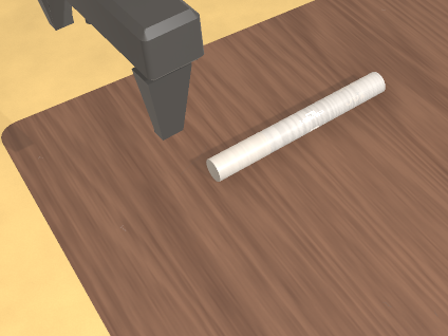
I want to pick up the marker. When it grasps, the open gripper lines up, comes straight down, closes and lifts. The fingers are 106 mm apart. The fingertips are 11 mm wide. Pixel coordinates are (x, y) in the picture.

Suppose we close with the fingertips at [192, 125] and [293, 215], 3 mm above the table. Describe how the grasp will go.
It's held firmly, and lifts cleanly.
